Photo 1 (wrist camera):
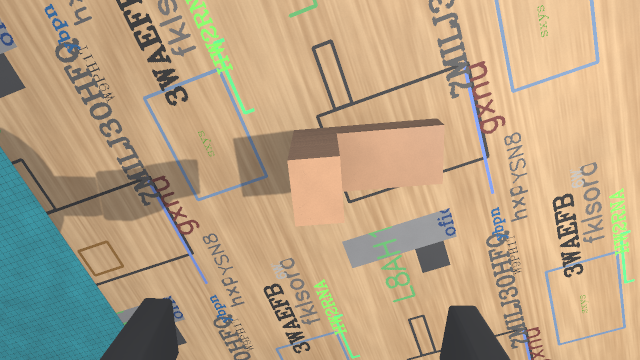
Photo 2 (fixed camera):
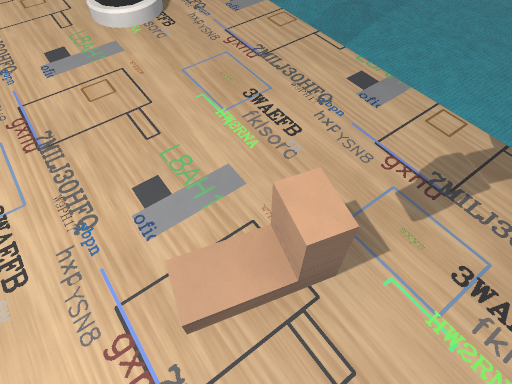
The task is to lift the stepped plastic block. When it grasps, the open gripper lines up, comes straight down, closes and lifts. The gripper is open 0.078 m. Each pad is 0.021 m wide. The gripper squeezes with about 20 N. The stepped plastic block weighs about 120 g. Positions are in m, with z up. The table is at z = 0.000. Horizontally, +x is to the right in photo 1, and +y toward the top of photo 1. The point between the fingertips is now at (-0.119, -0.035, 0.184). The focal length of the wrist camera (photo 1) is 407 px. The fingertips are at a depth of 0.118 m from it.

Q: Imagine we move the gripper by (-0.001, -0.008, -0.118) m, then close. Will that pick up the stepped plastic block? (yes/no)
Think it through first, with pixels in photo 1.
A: Open fingertips: (243, 189) and (381, 193)
Their height above the table: 0.067 m
Way in: clear.
Between the pads: nothing. They close 0.003 m short of it.
Answer: no
